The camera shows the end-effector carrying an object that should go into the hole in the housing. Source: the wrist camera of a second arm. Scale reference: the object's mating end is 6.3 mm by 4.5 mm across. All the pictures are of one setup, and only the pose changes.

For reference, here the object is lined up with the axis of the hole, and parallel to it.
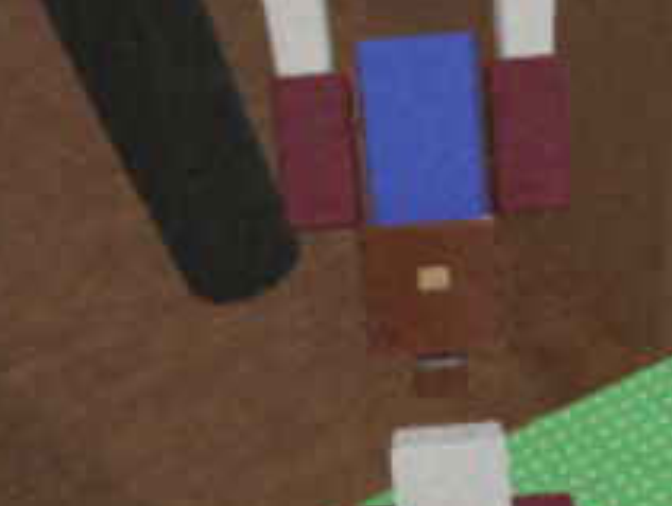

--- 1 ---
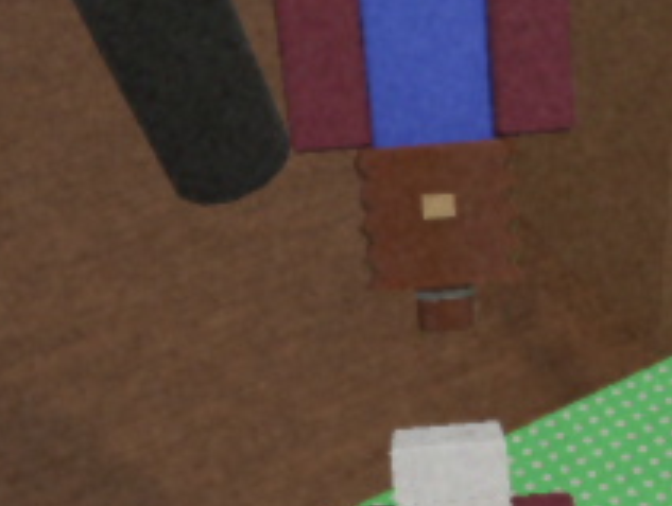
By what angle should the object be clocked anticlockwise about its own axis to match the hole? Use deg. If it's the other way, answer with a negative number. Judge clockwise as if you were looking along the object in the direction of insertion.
0
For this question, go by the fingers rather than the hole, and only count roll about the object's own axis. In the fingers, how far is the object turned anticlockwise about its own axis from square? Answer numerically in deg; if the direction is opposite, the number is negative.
0
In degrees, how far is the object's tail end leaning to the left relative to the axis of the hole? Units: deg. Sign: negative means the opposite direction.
0
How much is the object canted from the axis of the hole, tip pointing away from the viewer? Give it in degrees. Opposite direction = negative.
6
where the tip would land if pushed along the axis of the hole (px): (457, 442)

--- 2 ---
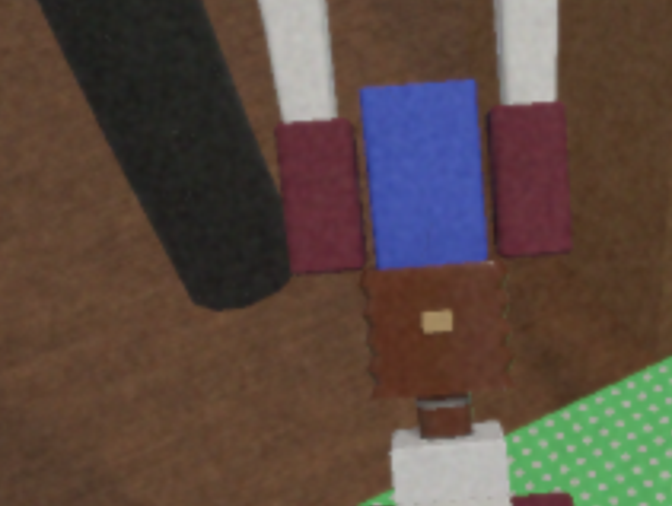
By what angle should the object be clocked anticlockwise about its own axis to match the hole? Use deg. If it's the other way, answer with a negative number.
0
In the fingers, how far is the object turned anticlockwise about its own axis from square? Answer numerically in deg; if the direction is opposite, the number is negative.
0
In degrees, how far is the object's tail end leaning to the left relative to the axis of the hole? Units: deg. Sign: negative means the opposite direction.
0
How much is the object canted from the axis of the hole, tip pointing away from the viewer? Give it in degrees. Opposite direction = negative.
0
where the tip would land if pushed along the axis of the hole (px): (446, 434)

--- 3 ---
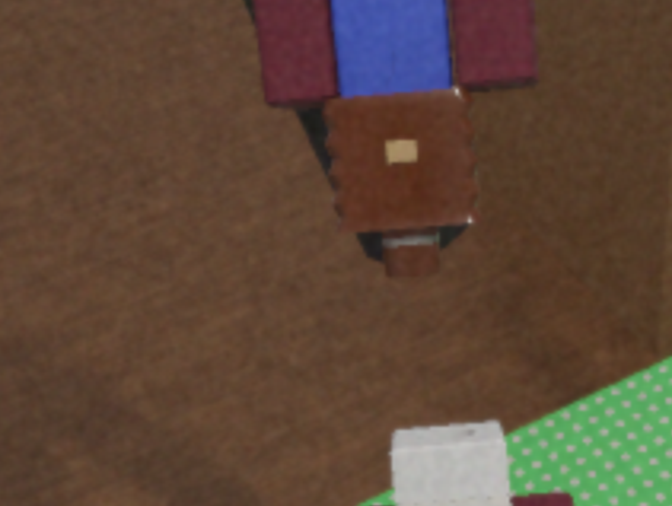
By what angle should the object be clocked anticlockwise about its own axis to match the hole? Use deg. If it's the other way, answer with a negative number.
1
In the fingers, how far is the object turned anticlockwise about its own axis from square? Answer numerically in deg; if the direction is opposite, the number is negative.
10
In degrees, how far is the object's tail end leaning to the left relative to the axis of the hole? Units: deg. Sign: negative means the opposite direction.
0
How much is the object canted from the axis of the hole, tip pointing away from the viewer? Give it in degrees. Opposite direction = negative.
0
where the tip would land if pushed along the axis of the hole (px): (428, 431)

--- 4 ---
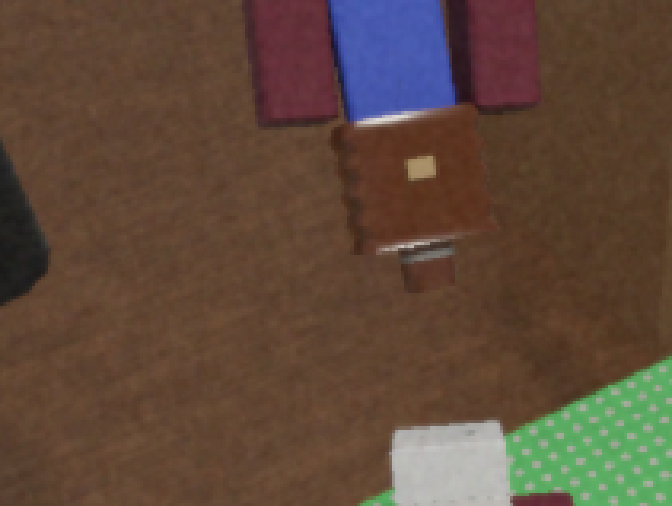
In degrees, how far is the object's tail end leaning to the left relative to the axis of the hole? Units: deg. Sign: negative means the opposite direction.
5
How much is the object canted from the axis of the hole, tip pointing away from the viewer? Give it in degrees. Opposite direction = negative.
0
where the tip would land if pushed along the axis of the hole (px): (444, 424)

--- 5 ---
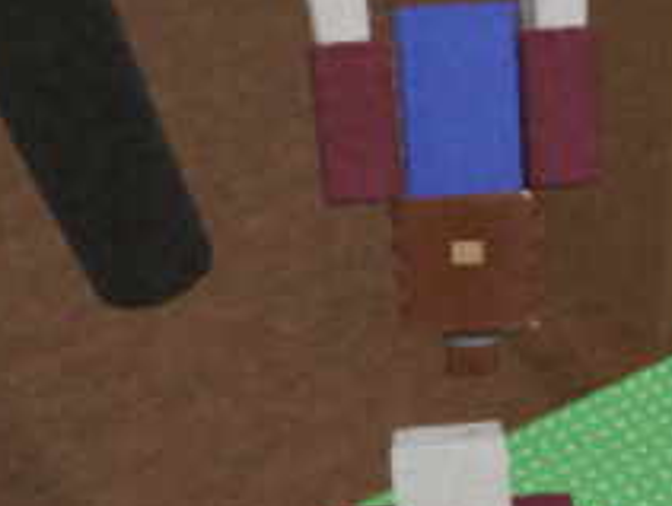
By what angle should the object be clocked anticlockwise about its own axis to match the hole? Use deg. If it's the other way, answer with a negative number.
3
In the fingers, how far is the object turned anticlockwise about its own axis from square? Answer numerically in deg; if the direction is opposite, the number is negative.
-9
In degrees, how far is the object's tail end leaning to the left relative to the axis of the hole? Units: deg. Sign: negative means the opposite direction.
-1
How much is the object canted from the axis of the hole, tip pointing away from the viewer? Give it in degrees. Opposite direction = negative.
-2
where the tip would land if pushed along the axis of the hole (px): (480, 437)
